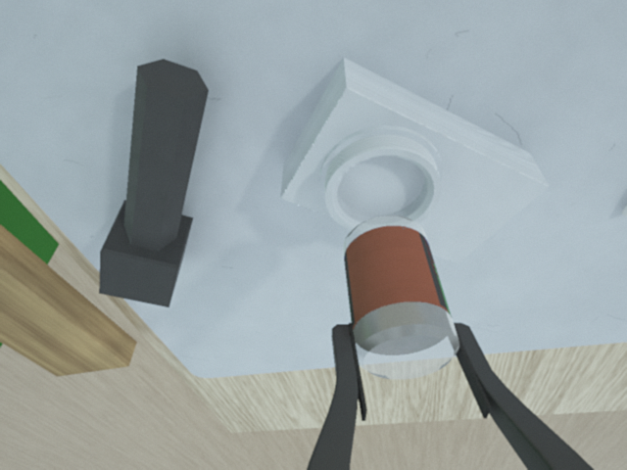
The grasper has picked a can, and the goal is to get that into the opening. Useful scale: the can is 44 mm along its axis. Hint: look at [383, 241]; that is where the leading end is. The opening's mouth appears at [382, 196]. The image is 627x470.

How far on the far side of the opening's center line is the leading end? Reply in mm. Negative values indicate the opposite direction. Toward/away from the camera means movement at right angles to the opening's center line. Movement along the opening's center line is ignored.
6
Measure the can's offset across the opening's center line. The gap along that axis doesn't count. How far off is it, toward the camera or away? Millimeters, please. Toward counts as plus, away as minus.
-6 mm
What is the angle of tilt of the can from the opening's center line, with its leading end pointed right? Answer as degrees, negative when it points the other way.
-2.7
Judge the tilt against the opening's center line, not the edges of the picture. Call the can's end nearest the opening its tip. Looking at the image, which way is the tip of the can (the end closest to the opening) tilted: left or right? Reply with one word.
left
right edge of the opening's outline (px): [428, 189]
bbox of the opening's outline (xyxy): [338, 160, 428, 227]
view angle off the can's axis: 47.8 deg
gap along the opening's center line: 16 mm
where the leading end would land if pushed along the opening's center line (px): [378, 210]
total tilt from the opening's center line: 2.7 deg
